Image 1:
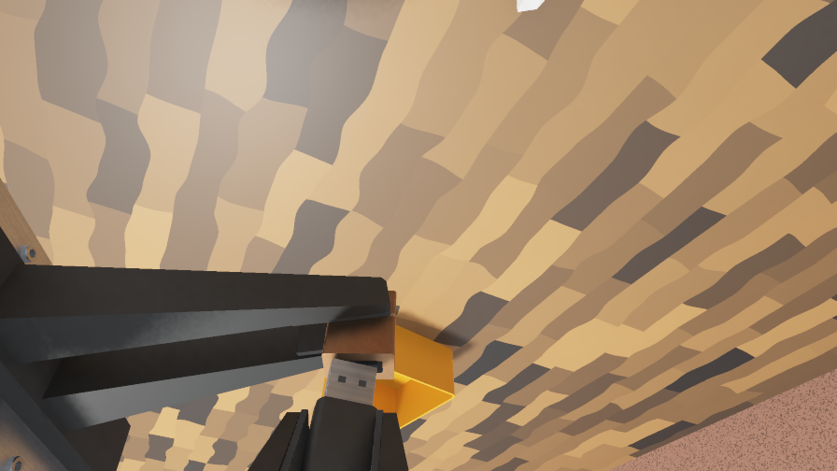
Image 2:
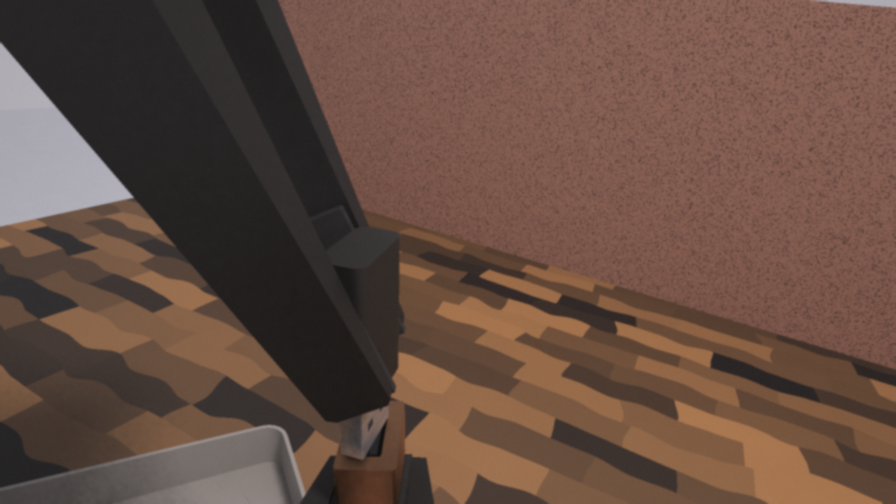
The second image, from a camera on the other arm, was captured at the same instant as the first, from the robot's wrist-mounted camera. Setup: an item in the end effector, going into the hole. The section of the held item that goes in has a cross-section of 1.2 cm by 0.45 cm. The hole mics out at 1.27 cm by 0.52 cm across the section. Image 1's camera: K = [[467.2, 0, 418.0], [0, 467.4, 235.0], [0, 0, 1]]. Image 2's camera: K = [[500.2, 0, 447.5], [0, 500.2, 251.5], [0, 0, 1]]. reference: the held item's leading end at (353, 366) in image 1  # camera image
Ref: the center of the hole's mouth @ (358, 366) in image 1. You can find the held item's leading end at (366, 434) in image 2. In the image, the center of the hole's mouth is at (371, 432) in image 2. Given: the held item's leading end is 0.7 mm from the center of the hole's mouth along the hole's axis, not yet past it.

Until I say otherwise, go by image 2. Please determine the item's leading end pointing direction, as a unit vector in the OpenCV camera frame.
[-0.05, 0.90, 0.42]
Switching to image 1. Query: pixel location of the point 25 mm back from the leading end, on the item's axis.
(337, 462)
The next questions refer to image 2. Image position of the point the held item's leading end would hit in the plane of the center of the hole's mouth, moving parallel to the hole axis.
(366, 437)
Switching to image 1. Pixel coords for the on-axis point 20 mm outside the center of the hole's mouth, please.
(351, 438)
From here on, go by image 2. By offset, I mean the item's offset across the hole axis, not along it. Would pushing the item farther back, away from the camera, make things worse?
No
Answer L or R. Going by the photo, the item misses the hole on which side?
L
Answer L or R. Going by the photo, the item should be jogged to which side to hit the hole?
R
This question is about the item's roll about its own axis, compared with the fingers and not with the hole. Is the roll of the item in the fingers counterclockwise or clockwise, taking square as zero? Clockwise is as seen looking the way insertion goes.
clockwise
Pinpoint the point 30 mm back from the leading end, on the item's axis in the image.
(362, 299)
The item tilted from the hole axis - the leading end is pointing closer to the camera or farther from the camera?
farther
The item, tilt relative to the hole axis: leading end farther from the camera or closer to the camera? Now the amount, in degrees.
farther, 3°
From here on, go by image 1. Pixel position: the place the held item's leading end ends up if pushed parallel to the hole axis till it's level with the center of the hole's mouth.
(353, 364)
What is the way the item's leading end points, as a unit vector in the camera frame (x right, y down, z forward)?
[0.03, -0.64, 0.77]
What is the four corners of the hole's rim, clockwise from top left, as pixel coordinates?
(334, 360), (382, 361), (382, 372), (335, 372)
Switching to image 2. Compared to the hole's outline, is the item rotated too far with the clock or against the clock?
with
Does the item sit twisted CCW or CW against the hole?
It sits twisted 17° CW.
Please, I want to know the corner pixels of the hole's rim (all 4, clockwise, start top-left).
(363, 409), (388, 410), (381, 457), (352, 456)
